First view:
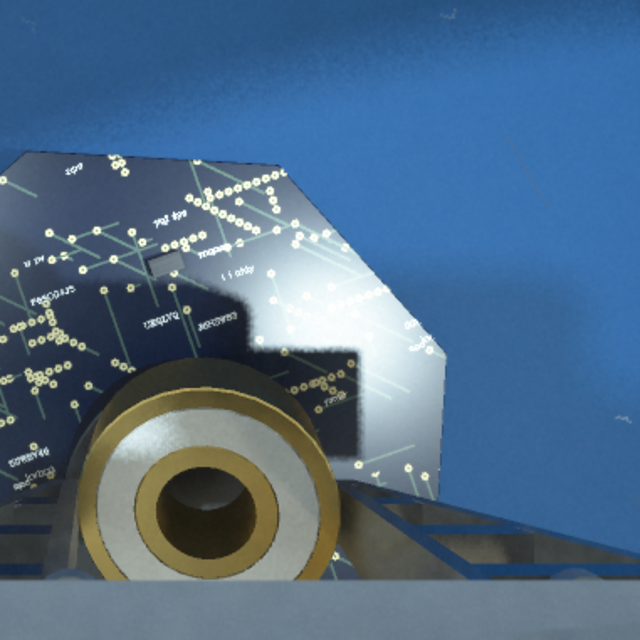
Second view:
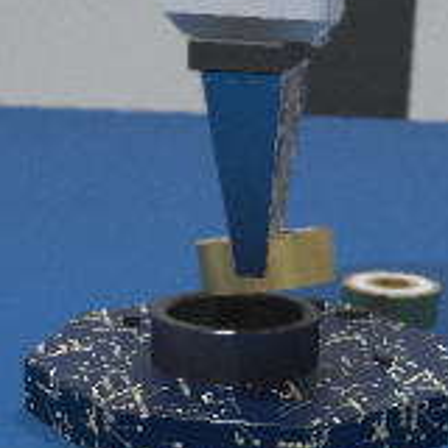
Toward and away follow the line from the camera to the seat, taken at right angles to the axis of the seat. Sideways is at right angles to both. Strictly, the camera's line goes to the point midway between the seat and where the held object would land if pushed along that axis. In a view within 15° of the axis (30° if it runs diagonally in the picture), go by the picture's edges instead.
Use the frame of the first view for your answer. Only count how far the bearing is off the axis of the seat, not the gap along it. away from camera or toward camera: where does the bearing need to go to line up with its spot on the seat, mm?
away from camera, 8 mm
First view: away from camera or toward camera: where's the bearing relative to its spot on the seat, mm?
toward camera, 8 mm
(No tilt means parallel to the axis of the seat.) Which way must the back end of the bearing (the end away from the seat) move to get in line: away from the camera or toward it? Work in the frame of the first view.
Toward it
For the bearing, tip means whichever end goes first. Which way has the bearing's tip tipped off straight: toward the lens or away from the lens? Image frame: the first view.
Toward the lens, by 6°.
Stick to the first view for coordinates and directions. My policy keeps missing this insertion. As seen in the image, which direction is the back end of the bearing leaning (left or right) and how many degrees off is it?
Left, 10 degrees
